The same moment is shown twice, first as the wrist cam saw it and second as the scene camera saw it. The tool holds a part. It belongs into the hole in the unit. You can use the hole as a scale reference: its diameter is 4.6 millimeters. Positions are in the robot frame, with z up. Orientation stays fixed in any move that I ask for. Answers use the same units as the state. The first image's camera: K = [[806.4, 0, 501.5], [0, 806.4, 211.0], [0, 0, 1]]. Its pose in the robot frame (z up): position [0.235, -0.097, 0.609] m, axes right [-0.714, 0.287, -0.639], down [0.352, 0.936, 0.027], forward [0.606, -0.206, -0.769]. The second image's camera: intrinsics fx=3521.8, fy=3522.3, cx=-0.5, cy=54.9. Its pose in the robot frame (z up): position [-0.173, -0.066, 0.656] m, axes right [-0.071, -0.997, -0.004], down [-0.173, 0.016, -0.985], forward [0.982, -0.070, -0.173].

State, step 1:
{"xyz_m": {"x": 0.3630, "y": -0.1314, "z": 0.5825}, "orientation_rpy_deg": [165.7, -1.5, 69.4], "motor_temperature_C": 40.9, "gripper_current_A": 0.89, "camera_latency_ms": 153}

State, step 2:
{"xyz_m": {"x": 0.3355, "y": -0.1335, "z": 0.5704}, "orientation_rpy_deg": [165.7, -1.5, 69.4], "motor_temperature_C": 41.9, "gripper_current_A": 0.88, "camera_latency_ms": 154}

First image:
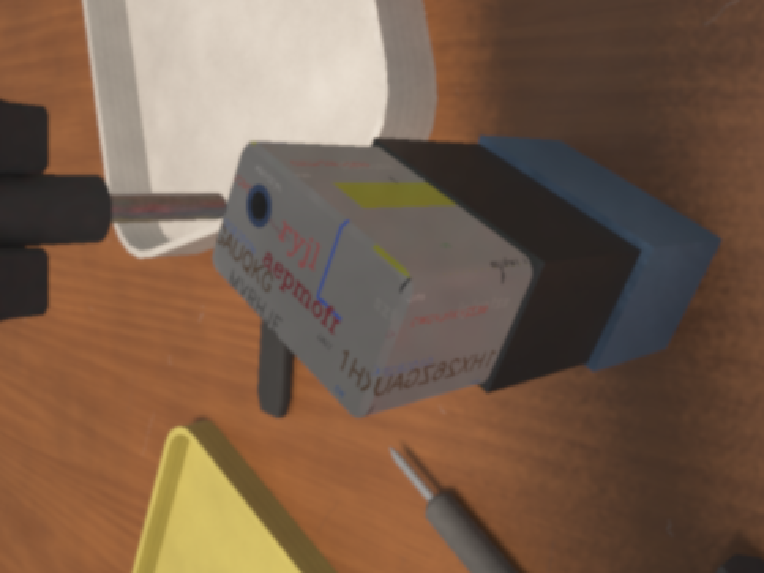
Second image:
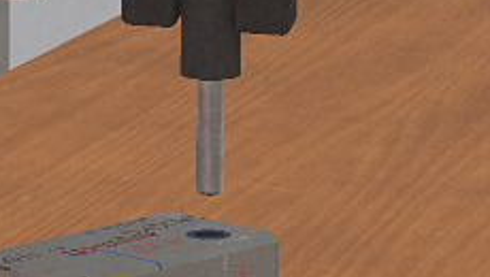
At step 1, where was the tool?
{"x": 0.3630, "y": -0.1314, "z": 0.5825}
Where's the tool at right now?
{"x": 0.3355, "y": -0.1335, "z": 0.5704}
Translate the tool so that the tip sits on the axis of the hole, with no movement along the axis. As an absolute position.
{"x": 0.3355, "y": -0.1334, "z": 0.5704}
